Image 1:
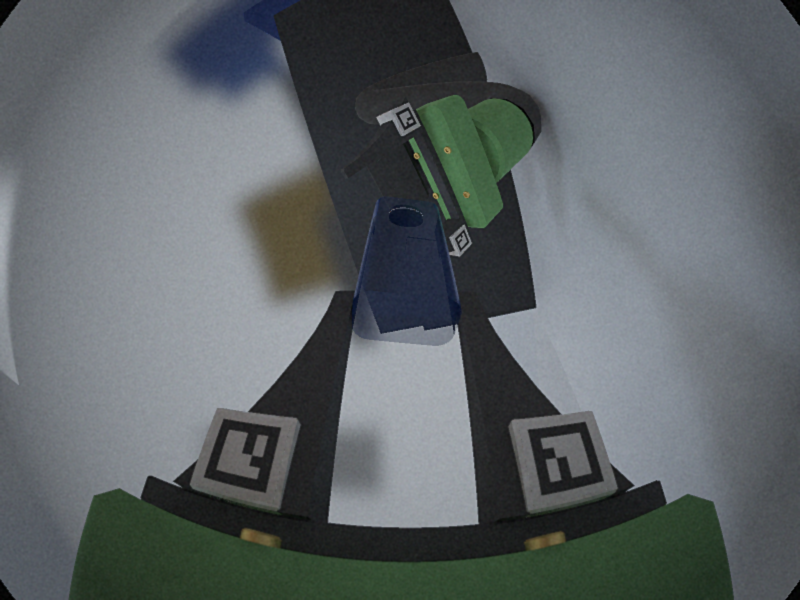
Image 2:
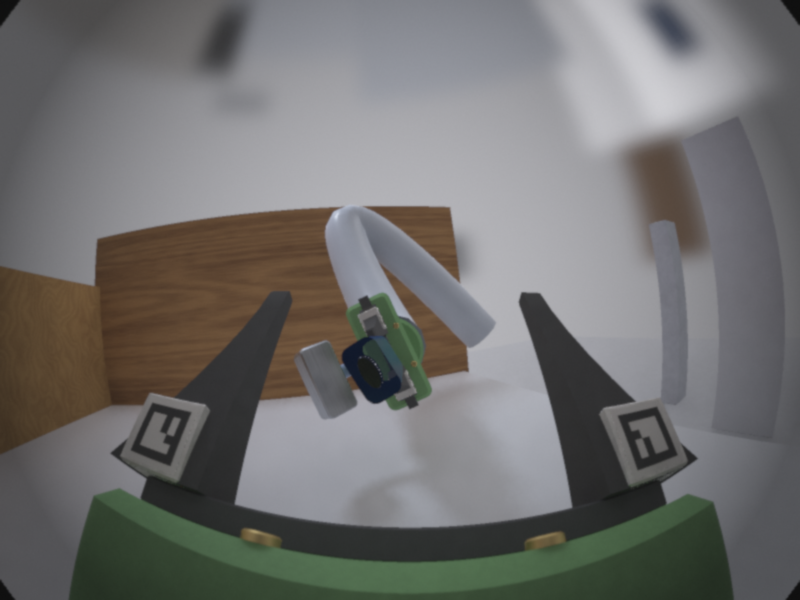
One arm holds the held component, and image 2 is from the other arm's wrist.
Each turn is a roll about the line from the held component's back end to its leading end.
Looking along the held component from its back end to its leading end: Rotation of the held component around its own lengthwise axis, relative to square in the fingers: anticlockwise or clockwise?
Clockwise

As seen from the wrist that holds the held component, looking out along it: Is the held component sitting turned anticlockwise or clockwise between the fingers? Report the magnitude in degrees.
7.3 degrees clockwise

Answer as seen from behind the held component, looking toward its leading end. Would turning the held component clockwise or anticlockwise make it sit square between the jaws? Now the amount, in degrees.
7.3 degrees anticlockwise

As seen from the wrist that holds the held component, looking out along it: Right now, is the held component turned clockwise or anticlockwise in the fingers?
Clockwise
